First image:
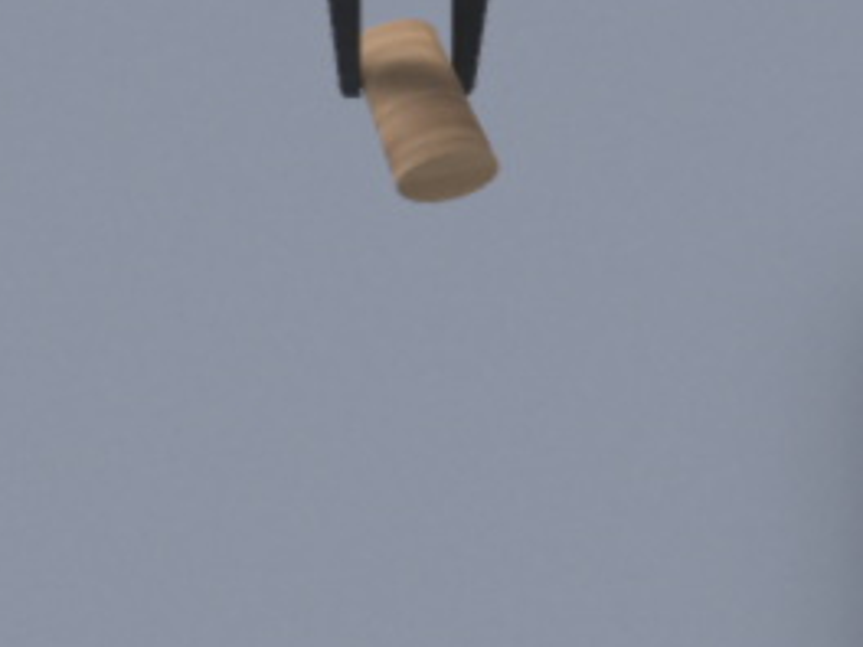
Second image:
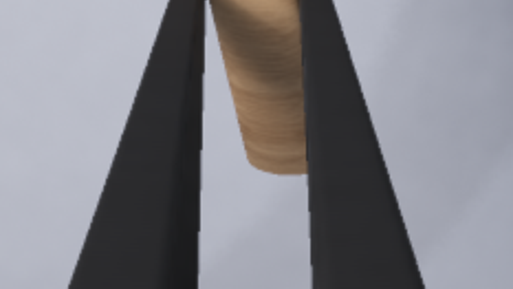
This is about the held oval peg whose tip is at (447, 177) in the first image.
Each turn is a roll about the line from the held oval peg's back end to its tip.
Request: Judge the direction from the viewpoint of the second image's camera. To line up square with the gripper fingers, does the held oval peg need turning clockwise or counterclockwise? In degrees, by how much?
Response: 12° counterclockwise

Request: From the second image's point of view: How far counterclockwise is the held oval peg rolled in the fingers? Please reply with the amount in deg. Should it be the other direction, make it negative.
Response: -12

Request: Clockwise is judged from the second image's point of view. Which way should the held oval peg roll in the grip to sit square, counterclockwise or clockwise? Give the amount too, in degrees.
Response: 12° counterclockwise
